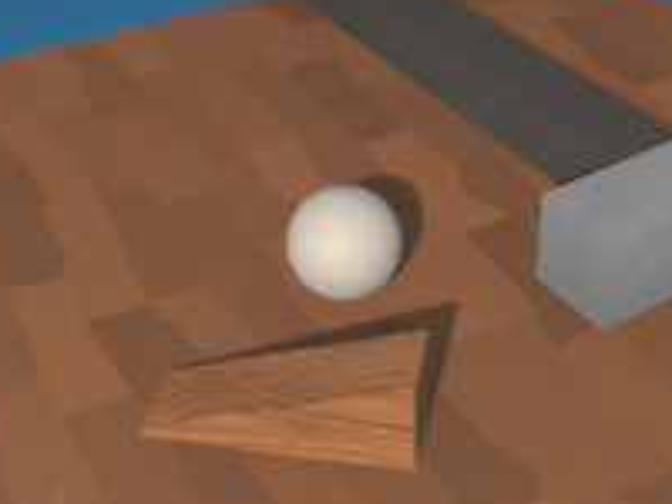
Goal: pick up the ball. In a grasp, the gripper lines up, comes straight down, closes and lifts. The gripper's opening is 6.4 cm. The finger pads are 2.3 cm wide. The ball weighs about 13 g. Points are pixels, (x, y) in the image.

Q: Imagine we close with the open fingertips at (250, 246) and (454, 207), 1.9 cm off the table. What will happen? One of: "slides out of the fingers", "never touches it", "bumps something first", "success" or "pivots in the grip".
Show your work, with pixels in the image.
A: Way in: clear.
The fingers overlap it by 1.6 cm from their tips.
Width at the pads: 3.4 cm
Once gripped, the pads press on it about 10° from head-on.
Weight: about 13 g
Center of mass: (344, 242), 0.5 cm horizontally from the middle of where it's gripped
The pads can hold that.
Answer: success
